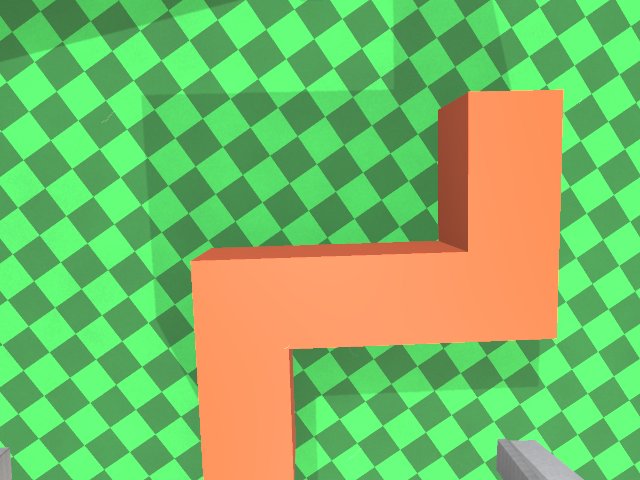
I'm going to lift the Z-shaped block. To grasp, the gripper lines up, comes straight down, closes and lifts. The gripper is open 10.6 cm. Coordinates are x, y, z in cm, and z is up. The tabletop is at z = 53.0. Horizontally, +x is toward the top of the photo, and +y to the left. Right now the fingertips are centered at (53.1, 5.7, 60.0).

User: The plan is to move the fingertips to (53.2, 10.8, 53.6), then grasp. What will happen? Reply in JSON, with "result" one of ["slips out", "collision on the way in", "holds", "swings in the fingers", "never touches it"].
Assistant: {"result": "collision on the way in"}
